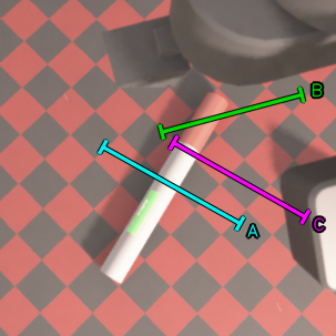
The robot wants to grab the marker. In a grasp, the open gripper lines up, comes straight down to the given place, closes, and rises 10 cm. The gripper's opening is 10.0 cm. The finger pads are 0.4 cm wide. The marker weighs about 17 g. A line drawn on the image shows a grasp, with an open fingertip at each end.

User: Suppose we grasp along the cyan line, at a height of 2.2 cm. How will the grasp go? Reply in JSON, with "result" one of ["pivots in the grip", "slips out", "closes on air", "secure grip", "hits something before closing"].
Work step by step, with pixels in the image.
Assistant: Open fingertips: [102, 147] and [240, 223]
Way in: clear.
Between the pads: nothing. They close 0.6 cm short of it.
Answer: {"result": "closes on air"}
